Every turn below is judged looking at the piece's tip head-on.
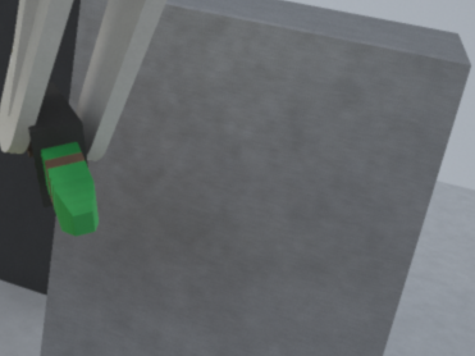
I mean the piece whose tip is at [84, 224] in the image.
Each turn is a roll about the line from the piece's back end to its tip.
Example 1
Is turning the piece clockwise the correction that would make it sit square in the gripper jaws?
yes
